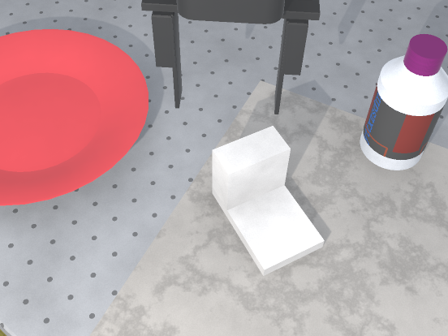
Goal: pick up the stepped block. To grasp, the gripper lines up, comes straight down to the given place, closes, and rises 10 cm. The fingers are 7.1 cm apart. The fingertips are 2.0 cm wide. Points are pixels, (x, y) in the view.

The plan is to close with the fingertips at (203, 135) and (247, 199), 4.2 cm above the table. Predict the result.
It's held firmly, and lifts cleanly.
